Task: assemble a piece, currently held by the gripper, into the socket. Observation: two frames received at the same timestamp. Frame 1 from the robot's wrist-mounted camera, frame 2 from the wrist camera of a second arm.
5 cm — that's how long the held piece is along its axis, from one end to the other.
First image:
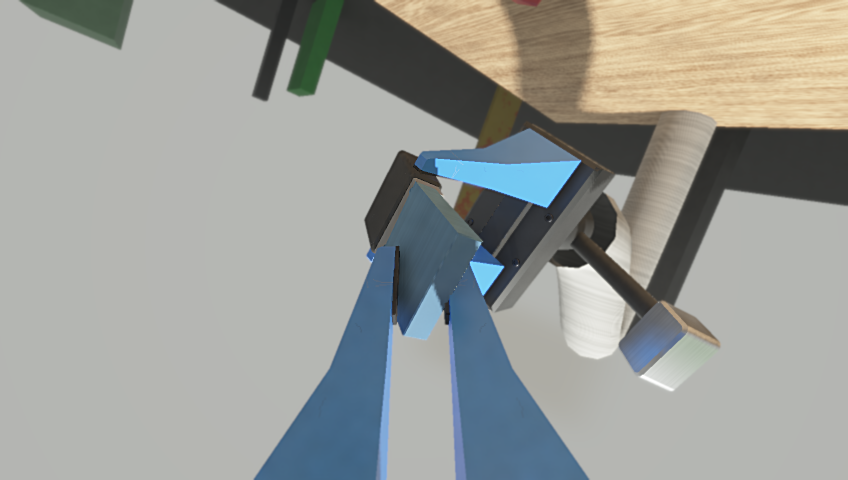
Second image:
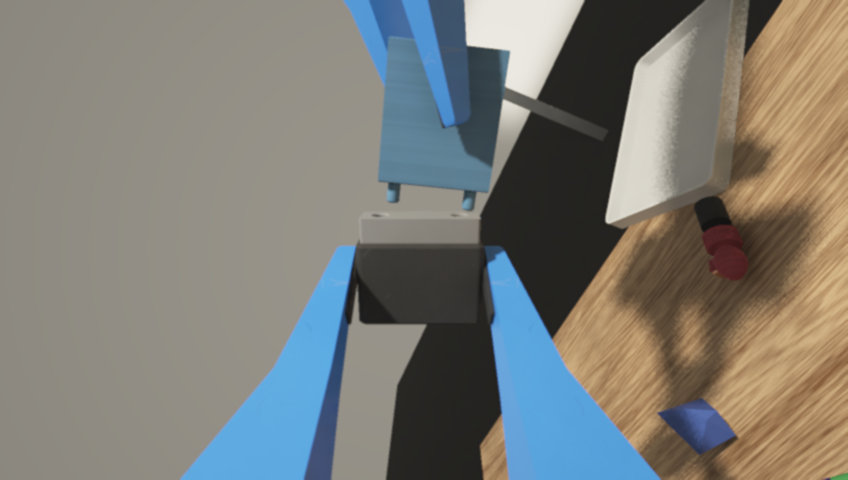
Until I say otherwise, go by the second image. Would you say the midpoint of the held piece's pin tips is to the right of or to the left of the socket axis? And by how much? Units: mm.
Right, 3.5 mm
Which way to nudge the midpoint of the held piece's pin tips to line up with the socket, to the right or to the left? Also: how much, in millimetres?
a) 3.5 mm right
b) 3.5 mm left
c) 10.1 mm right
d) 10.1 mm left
b
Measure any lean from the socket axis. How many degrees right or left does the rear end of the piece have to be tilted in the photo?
6° left.
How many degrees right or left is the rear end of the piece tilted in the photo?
6° right.
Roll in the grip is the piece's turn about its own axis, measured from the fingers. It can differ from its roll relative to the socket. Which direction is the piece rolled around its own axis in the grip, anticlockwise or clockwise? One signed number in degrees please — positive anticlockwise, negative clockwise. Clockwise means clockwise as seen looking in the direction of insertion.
-27
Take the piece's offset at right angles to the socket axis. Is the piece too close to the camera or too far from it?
Too far
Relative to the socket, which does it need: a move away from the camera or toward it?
toward
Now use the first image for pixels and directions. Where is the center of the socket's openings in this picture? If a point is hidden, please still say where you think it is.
[409, 230]
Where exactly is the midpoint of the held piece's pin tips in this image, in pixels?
[400, 220]
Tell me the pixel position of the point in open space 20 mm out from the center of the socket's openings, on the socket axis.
[421, 258]
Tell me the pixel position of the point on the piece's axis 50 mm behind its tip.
[441, 290]
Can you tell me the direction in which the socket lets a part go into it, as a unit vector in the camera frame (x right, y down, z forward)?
[-0.22, -0.55, 0.80]
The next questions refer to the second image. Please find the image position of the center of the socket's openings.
[419, 214]
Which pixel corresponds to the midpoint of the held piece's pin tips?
[430, 206]
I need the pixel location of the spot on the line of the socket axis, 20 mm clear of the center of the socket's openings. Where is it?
[419, 152]
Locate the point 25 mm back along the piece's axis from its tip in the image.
[439, 130]
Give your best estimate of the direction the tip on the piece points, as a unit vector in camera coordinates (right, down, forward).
[-0.10, 0.95, 0.29]
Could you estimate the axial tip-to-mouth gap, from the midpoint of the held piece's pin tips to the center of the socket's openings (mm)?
1.7 mm
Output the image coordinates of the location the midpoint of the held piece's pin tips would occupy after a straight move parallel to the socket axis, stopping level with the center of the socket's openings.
[430, 210]
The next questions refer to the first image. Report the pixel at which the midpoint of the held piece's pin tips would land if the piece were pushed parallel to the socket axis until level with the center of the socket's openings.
[399, 218]
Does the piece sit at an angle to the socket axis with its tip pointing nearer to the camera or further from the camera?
Further
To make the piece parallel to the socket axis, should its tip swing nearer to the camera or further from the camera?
Nearer
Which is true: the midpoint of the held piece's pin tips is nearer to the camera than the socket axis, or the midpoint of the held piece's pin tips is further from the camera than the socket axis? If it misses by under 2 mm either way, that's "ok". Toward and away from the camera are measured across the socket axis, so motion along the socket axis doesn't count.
Nearer
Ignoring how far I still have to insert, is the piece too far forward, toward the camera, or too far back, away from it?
It's too far forward.
